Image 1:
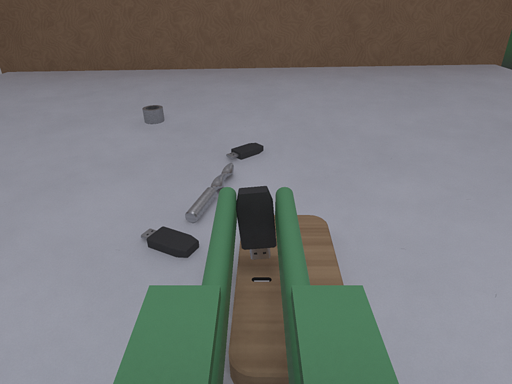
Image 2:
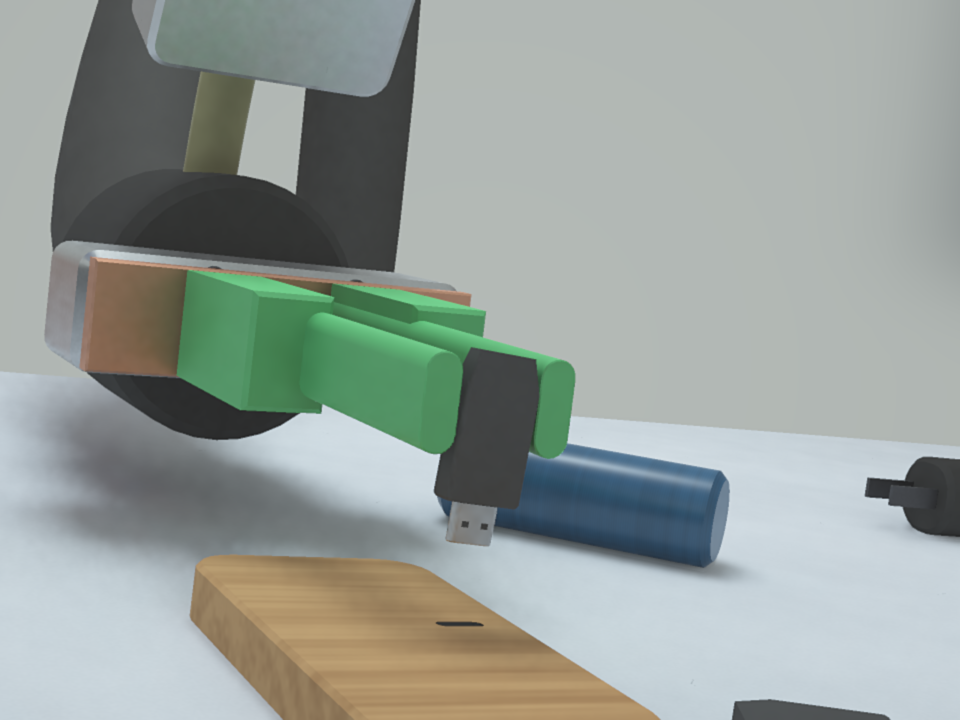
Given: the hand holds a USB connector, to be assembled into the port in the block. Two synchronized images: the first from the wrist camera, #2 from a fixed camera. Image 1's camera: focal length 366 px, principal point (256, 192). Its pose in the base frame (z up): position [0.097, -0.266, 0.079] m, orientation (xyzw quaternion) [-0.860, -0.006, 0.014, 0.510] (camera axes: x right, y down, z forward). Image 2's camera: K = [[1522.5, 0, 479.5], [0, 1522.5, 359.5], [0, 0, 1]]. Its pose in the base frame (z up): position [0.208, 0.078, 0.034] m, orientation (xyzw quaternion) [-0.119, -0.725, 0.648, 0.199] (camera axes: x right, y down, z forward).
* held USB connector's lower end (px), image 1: (260, 257)
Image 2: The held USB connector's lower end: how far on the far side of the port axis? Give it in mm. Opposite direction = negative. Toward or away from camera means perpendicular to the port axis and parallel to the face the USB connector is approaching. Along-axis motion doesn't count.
1
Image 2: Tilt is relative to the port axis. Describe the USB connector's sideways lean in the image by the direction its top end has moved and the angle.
Right, 3°
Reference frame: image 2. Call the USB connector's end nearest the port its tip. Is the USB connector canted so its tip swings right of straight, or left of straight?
Left
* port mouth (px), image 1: (261, 279)
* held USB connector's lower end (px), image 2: (467, 543)
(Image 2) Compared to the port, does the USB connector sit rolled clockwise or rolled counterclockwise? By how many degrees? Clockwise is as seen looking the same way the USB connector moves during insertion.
counterclockwise, 1 deg
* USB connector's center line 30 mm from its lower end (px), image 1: (253, 195)
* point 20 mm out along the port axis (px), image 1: (261, 242)
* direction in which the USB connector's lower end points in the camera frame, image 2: [-0.19, 0.98, 0.01]
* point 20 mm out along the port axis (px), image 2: (475, 506)
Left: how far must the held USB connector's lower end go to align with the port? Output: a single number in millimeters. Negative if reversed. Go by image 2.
-1
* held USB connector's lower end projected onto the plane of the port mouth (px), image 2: (457, 621)
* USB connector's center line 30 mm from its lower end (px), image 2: (501, 367)
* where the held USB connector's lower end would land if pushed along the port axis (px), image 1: (261, 282)
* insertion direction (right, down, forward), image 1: [0.02, 0.88, 0.48]
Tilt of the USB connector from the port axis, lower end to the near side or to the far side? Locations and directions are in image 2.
near side
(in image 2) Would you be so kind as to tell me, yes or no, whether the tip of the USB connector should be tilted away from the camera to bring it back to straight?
Yes
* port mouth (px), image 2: (459, 624)
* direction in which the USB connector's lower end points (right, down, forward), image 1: [0.10, 0.86, 0.51]
